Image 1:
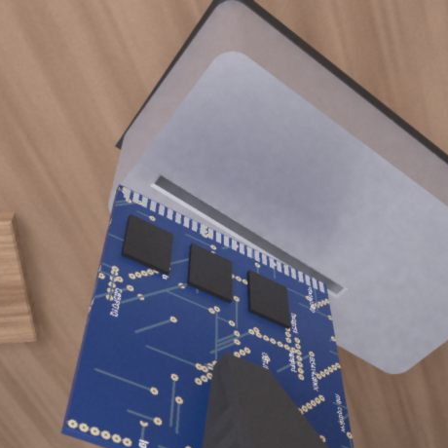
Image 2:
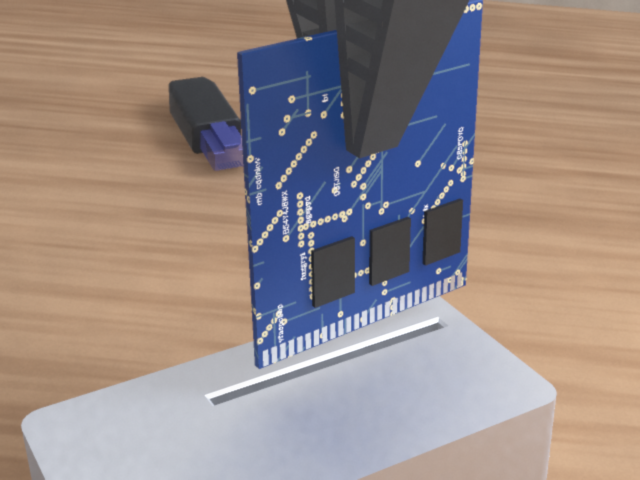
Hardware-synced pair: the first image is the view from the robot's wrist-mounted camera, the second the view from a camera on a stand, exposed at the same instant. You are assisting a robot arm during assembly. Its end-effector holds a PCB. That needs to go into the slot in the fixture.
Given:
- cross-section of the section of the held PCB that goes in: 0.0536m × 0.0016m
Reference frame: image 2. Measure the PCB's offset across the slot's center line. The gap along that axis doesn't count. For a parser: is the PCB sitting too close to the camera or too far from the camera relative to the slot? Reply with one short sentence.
It is too far from the camera.

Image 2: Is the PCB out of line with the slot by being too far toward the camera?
No

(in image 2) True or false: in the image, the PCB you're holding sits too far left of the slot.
False

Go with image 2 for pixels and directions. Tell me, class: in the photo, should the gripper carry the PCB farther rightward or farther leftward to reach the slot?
It should carry it farther leftward.

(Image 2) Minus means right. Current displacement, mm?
-7.1 mm

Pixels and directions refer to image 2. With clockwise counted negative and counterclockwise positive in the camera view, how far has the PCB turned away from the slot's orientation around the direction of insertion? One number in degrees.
+6°
